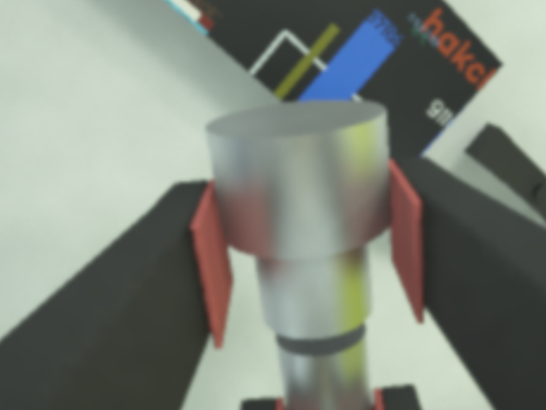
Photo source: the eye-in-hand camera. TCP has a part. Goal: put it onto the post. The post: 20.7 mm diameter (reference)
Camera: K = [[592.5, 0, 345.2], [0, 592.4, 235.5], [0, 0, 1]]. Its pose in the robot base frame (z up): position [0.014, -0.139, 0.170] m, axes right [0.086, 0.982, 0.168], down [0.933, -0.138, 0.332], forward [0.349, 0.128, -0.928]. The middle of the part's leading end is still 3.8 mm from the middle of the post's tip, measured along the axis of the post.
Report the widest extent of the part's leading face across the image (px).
111 px

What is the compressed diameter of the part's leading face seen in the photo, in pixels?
54 px

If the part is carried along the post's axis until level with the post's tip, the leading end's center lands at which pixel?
[320, 324]

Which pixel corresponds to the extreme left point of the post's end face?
[275, 336]

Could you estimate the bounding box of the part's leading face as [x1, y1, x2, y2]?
[263, 284, 373, 340]

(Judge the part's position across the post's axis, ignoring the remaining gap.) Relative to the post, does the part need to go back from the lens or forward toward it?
Forward toward the lens, 2.7 mm.

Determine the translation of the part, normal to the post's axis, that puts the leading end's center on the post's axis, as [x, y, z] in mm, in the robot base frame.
[0.1, -0.2, 2.7]

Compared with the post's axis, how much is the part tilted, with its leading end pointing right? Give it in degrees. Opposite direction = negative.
0

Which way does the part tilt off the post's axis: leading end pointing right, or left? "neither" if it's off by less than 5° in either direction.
neither

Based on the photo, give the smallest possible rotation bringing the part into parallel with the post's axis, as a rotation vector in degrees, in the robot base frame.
[0, 0, 0]

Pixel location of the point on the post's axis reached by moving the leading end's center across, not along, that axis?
[319, 316]

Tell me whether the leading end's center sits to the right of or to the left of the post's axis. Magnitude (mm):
0.0 mm

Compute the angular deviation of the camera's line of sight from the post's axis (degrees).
59°

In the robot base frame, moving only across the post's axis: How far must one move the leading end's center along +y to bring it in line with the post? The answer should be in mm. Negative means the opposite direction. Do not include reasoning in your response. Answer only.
-0.2

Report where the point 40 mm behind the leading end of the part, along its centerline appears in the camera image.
[298, 136]

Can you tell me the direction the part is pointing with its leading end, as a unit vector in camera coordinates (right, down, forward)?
[0.08, 0.92, 0.38]

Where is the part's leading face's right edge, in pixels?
[372, 303]

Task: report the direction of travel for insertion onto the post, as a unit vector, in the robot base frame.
[1.00, 0.00, -0.03]

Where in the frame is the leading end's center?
[318, 310]

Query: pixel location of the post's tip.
[320, 330]

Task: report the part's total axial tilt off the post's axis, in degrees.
0°
